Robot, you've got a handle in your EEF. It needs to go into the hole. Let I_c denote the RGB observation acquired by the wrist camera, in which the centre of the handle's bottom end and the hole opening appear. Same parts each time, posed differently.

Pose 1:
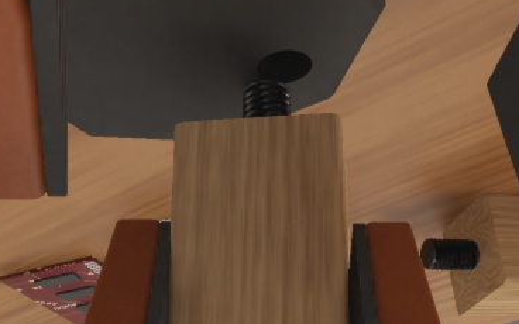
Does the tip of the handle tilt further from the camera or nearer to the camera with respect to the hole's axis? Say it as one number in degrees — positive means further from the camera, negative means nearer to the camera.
1

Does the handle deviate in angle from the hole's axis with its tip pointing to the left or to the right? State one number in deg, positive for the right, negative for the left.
6

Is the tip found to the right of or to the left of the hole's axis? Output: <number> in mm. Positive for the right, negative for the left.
-4.1

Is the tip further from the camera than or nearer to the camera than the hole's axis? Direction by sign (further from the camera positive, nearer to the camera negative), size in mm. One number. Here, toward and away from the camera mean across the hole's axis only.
5.3

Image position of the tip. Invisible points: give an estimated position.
x=266, y=91

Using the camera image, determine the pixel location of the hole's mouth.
x=284, y=67

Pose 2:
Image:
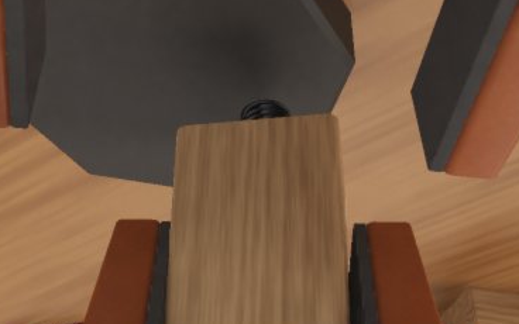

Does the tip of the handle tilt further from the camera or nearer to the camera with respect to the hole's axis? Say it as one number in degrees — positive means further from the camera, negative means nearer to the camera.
1

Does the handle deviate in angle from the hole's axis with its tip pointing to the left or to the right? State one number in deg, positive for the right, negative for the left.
1

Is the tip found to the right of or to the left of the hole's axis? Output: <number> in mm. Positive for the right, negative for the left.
0.2

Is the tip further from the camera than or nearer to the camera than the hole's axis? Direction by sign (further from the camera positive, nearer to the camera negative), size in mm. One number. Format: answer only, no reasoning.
-7.1

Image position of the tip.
x=266, y=114

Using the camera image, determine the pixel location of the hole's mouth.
x=265, y=117

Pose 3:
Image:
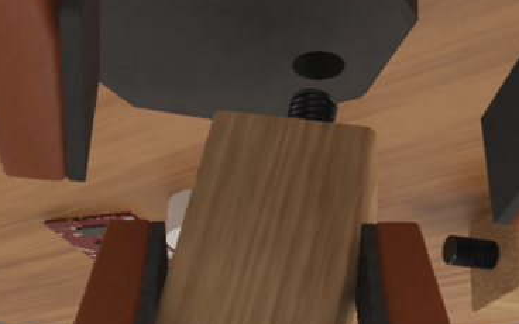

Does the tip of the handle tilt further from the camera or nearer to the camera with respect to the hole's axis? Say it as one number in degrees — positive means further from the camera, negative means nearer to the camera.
7

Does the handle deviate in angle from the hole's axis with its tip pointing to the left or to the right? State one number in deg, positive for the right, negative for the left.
10

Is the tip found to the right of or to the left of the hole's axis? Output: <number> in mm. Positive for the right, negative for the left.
-0.6

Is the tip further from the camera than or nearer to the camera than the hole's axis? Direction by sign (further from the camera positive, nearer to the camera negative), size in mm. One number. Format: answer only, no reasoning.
-1.3

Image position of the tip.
x=314, y=103

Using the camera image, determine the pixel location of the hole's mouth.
x=318, y=65

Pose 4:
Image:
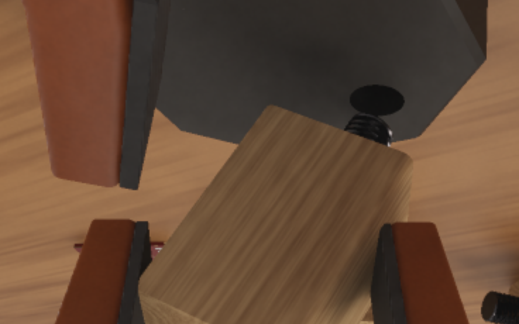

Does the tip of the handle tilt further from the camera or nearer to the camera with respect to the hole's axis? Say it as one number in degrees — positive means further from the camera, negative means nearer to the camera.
11

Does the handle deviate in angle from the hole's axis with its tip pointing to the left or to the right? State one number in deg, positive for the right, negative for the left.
22

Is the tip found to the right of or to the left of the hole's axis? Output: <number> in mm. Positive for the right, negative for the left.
-0.5

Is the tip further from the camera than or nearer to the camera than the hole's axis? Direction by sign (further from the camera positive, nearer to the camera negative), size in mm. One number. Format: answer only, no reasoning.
4.8

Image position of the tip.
x=372, y=130

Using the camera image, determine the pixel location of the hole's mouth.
x=376, y=100

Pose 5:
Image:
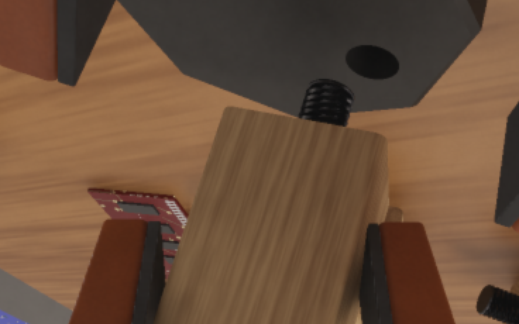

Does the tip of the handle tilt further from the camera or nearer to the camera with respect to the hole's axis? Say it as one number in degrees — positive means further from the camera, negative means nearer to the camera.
-3

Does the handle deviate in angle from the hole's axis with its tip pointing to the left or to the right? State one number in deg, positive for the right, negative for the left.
1

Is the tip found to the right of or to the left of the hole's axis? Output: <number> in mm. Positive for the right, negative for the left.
-6.3

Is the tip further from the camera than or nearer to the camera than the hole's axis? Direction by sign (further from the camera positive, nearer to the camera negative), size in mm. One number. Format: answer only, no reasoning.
0.5

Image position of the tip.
x=331, y=92

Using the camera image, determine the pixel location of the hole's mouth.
x=372, y=62

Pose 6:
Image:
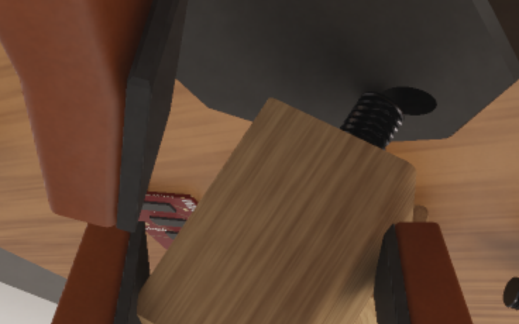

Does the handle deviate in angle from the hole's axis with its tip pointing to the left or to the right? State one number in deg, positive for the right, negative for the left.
19

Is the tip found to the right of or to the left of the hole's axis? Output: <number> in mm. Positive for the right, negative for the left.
-4.6

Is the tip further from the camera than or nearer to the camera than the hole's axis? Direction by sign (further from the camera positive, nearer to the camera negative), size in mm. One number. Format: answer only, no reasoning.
0.9

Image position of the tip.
x=383, y=107

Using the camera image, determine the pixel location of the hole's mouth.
x=408, y=101

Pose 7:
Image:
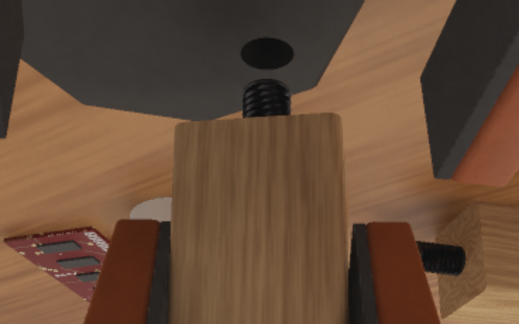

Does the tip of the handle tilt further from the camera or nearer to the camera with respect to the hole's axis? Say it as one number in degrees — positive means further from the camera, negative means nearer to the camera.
0

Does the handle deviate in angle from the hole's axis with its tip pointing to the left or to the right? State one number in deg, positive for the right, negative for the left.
0

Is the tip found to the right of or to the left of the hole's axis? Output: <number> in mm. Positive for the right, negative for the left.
0.0

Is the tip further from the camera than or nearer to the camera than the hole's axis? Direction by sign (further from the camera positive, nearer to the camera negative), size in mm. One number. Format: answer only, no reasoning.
0.0

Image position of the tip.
x=266, y=91

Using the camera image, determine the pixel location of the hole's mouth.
x=267, y=54

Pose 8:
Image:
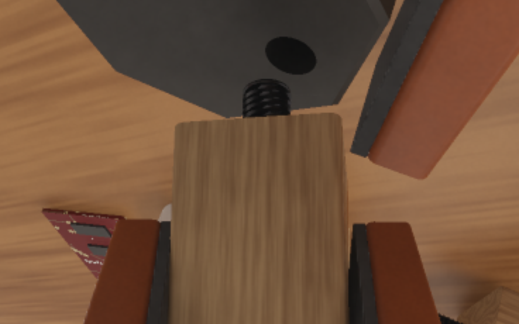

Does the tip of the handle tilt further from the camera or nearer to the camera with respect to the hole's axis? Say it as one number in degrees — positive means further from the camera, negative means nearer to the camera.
-2

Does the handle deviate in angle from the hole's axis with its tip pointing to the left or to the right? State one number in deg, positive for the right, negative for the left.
-17

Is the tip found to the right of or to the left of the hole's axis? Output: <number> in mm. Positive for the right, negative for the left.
-2.0

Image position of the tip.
x=266, y=91

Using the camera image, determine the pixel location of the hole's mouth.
x=290, y=56
